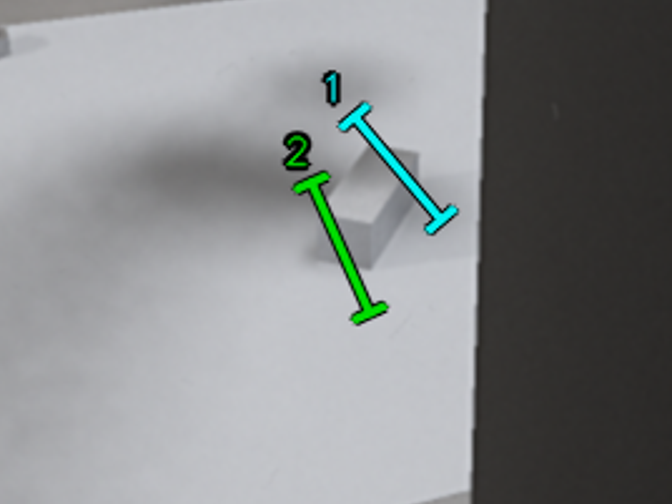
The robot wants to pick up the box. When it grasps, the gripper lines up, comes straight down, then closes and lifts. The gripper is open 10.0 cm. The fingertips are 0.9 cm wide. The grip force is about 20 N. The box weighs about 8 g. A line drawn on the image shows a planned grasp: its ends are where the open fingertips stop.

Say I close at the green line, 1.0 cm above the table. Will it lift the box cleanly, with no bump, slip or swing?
No
